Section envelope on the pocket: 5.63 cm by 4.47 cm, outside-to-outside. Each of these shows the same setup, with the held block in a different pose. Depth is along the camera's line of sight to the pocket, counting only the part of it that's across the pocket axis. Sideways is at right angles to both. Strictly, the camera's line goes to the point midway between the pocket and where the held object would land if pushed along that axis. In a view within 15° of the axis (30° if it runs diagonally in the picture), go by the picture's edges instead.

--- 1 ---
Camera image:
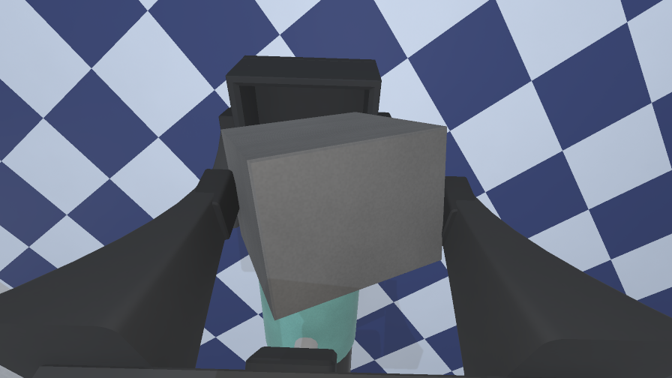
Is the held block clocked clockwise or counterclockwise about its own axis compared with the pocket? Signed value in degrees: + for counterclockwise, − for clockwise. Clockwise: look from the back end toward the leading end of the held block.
2
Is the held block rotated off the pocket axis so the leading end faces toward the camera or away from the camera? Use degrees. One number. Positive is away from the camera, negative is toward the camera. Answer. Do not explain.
24
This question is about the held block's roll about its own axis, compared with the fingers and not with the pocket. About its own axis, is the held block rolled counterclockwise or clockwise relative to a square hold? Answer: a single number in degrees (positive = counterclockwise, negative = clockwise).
6
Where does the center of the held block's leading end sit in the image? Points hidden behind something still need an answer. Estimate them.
x=299, y=171
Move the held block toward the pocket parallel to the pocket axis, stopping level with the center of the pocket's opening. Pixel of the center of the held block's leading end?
x=305, y=139

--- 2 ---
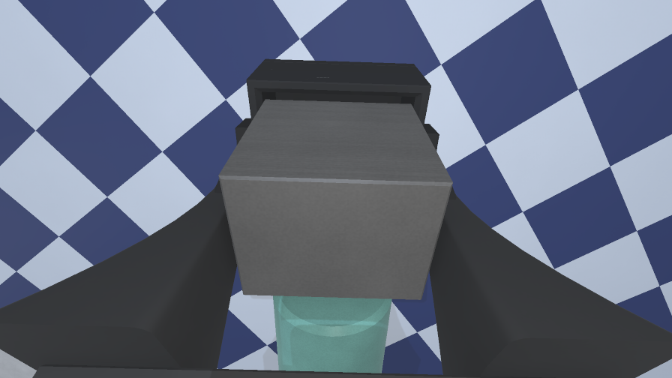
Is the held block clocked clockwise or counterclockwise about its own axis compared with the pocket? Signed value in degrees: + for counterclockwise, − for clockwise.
0
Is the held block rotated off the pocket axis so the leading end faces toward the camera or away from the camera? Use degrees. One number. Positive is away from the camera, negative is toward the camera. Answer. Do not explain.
0
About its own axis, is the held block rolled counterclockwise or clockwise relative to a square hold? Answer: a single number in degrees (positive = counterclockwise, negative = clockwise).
0
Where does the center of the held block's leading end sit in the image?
x=336, y=151
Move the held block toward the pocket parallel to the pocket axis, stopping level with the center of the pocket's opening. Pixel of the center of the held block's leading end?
x=336, y=151

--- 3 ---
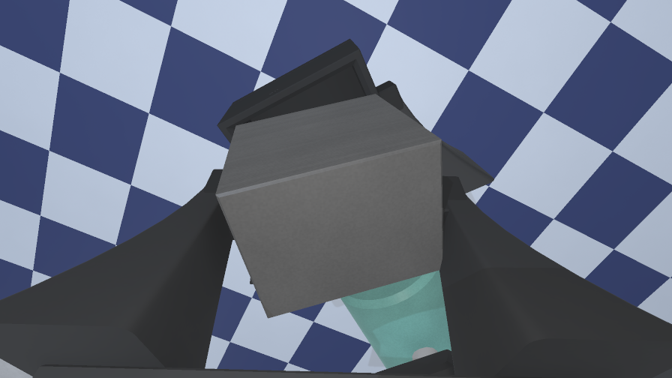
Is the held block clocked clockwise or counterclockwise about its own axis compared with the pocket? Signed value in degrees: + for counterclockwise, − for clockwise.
-17
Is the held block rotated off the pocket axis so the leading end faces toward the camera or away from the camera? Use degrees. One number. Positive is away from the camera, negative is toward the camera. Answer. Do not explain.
3
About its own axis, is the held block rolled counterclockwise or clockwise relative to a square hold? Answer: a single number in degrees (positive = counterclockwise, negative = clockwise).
12
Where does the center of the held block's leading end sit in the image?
x=318, y=159
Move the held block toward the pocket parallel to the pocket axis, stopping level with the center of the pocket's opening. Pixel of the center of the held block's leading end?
x=317, y=144

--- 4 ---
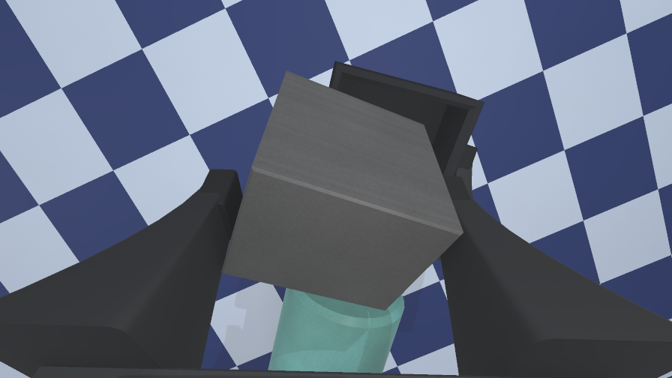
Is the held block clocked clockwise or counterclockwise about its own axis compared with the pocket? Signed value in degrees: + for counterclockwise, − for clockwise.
-8
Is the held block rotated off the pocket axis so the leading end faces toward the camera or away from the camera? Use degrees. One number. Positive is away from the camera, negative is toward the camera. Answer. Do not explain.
-15
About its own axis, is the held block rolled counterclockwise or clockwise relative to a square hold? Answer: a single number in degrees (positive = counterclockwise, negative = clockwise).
-21
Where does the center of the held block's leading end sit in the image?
x=337, y=143
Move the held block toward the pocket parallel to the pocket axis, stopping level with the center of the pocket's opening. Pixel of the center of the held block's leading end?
x=335, y=133

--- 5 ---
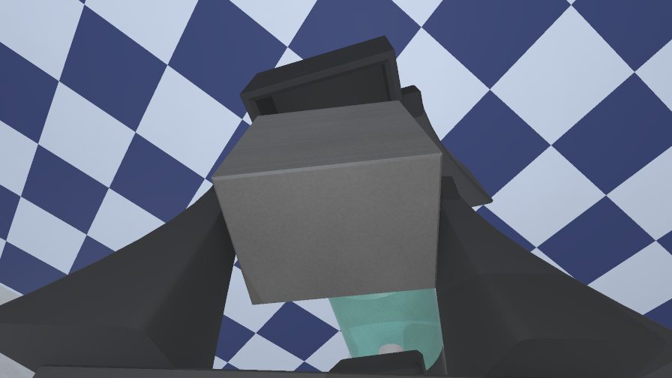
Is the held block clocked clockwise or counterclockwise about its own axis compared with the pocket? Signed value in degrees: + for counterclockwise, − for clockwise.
-10
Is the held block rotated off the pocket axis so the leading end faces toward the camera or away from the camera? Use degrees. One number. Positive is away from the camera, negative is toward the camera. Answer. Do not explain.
6
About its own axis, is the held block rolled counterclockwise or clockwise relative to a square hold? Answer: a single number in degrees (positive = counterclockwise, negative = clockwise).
8
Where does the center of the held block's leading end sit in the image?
x=333, y=158
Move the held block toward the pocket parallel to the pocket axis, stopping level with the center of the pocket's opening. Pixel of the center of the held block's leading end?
x=334, y=138

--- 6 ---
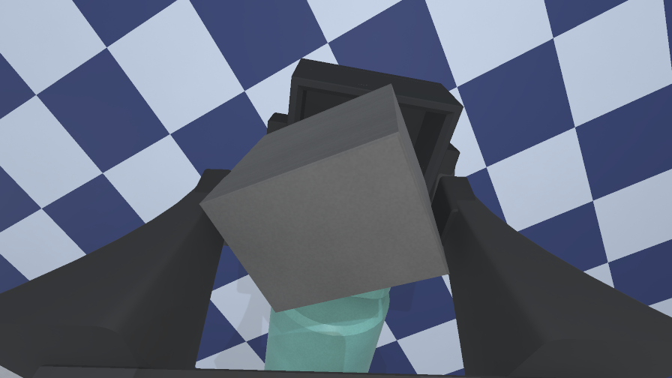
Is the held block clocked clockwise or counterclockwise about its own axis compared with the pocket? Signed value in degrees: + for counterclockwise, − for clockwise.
33
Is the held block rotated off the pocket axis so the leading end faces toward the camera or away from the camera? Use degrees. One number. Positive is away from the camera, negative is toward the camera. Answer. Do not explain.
5
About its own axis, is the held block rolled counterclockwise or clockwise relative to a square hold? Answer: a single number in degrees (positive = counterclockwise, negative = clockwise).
25
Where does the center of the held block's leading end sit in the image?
x=345, y=157
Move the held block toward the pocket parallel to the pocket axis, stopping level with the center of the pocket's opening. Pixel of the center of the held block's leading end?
x=345, y=153

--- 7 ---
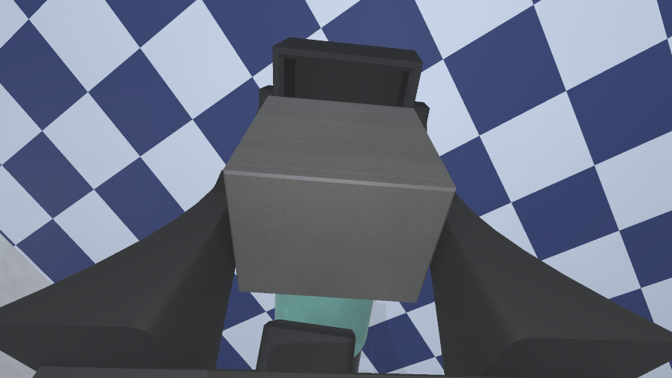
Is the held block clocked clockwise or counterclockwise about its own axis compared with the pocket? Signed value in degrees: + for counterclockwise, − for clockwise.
0
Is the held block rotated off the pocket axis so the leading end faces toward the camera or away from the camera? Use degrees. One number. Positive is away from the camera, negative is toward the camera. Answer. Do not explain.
-1
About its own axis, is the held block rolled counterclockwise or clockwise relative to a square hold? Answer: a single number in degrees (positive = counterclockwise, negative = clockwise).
-3
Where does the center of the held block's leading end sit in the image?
x=336, y=151
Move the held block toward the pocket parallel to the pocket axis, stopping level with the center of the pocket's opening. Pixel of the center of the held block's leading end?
x=343, y=124

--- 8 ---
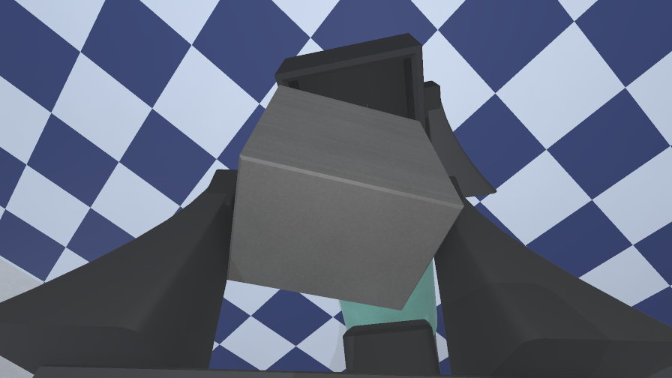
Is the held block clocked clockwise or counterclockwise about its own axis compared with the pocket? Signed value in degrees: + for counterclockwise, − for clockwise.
-26
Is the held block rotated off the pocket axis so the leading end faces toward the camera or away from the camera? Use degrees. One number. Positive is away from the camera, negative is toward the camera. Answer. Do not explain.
0
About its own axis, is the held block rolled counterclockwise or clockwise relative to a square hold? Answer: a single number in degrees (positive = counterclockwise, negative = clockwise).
-13
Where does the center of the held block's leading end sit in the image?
x=337, y=151
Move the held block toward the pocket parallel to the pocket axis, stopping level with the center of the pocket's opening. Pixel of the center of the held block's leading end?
x=338, y=120
